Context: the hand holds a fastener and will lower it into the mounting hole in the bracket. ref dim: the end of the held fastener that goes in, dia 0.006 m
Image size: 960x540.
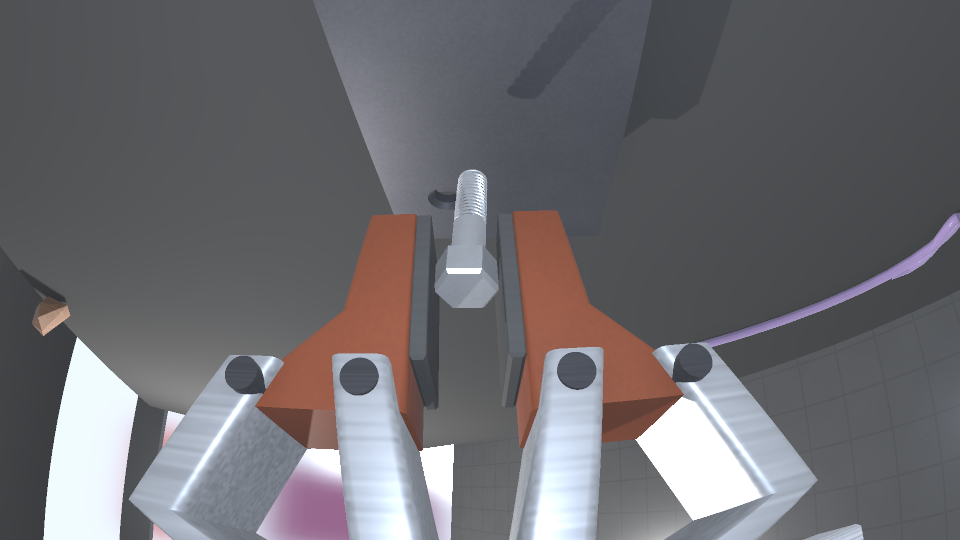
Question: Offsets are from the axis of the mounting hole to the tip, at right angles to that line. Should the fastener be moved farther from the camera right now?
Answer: Yes
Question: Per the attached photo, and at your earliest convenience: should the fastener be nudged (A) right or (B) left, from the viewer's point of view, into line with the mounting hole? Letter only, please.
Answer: B
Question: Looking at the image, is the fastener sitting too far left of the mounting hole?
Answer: No
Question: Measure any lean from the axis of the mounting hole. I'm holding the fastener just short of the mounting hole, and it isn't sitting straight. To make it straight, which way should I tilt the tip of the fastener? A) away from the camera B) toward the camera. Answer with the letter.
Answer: B
